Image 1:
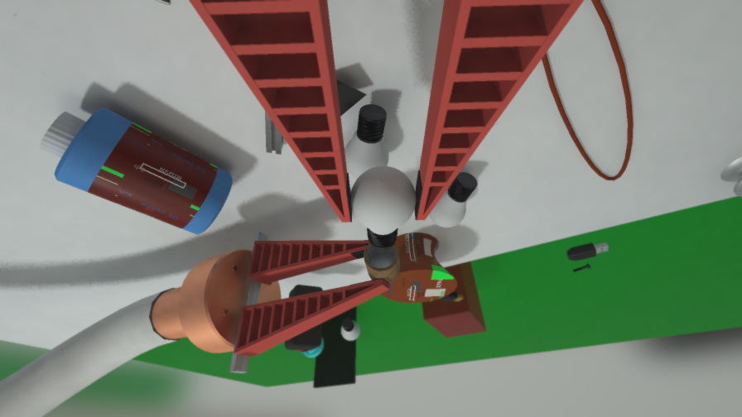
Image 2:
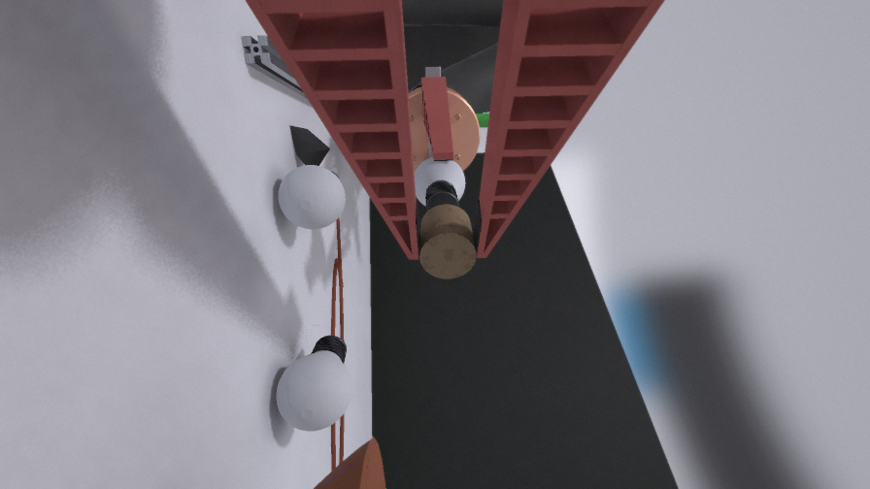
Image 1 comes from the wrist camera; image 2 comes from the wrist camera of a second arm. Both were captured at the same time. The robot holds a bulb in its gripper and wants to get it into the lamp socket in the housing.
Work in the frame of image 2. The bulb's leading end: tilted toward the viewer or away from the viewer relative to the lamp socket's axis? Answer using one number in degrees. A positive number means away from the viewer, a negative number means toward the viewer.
-4.8

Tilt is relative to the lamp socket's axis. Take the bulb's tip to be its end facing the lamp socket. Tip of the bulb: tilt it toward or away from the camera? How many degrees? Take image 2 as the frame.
Away, 4.8°

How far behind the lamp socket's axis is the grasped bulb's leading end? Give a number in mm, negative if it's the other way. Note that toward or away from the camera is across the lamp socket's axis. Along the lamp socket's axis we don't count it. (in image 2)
2
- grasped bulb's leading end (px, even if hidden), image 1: (382, 236)
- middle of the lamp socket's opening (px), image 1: (381, 254)
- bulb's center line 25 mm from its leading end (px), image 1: (382, 212)
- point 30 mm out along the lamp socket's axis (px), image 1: (376, 231)
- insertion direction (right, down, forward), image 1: [0.10, 0.54, 0.84]
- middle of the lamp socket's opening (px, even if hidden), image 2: (445, 226)
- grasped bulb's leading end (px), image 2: (442, 207)
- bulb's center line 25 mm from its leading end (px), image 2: (439, 189)
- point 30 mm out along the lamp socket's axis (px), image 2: (443, 196)
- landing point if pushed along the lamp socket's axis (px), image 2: (444, 230)
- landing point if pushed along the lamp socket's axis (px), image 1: (384, 253)
